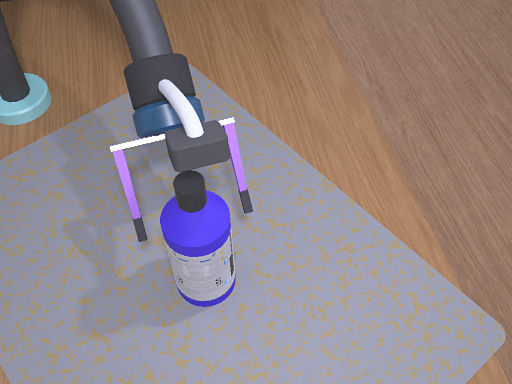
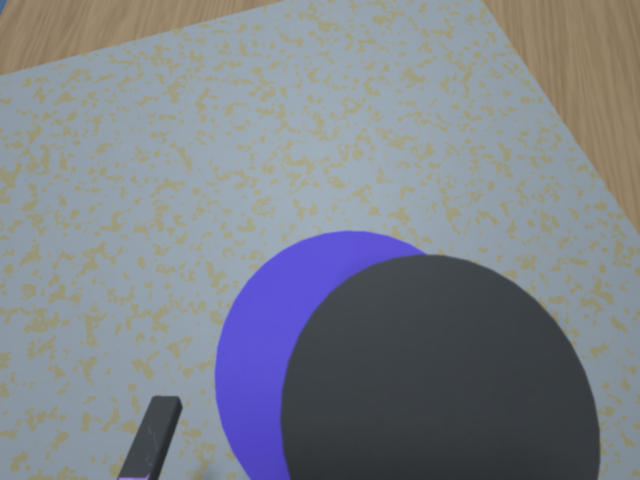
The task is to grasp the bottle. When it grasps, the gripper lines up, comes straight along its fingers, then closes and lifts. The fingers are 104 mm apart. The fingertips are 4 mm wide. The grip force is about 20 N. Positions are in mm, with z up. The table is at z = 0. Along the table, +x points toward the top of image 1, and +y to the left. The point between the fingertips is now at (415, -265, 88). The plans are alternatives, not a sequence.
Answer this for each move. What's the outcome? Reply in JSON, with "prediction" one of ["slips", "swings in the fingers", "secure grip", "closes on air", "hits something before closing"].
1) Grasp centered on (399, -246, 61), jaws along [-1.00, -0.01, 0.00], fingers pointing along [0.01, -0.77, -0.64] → {"prediction": "slips"}
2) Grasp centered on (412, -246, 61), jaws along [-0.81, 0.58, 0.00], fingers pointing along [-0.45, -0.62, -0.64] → {"prediction": "slips"}
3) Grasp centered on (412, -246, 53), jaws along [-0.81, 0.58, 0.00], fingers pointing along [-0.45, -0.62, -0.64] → {"prediction": "hits something before closing"}
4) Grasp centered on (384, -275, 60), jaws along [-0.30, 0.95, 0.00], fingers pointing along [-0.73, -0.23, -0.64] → {"prediction": "secure grip"}
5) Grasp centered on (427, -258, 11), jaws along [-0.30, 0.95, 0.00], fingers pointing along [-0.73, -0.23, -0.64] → {"prediction": "hits something before closing"}
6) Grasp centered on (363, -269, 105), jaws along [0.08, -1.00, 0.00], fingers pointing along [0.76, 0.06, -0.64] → {"prediction": "closes on air"}
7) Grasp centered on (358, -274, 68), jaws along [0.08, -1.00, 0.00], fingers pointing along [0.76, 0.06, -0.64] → {"prediction": "closes on air"}
